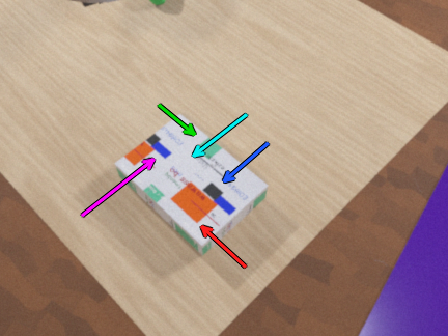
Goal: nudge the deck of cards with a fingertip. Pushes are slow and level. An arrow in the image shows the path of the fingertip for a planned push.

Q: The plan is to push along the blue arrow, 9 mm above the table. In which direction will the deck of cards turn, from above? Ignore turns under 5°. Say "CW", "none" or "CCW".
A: CW
